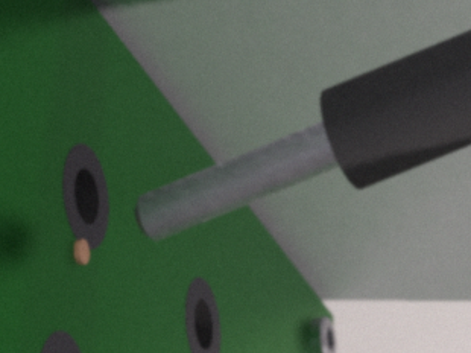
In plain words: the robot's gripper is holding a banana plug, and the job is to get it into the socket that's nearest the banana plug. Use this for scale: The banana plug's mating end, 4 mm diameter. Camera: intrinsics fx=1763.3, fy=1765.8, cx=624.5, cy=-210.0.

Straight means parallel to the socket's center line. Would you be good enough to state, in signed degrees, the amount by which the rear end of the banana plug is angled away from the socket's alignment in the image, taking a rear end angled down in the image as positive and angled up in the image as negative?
-11°

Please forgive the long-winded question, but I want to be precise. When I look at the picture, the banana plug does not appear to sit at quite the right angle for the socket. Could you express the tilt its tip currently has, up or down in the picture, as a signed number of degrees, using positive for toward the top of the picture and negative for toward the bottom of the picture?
-11°

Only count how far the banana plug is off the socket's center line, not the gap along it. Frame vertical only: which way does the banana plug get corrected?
Toward the top

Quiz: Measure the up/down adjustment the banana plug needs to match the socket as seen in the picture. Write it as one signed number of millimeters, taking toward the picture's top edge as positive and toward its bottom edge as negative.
+2.8 mm

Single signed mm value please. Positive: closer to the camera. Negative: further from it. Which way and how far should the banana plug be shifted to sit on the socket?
-1.5

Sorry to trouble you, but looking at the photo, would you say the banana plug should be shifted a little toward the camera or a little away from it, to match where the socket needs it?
away
